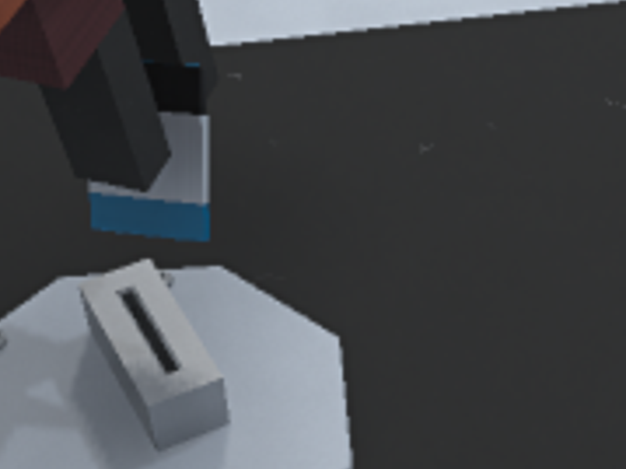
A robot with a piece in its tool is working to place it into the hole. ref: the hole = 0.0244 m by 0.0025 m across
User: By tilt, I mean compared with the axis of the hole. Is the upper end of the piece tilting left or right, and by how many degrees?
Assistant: Right, 9 degrees
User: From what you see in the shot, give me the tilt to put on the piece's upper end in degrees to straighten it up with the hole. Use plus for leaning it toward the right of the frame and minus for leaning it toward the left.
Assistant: -9°
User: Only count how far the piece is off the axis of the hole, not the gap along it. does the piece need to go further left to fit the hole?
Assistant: yes
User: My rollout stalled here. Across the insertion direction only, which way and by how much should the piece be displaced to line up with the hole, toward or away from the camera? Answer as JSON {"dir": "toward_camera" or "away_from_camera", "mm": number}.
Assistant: {"dir": "toward_camera", "mm": 6.4}
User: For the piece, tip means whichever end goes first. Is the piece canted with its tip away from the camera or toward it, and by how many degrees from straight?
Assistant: Tip toward the camera, 29°
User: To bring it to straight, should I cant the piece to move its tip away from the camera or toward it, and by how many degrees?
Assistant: Tip away from the camera, 29°
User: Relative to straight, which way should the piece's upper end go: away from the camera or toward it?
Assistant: Its upper end should go toward the camera.
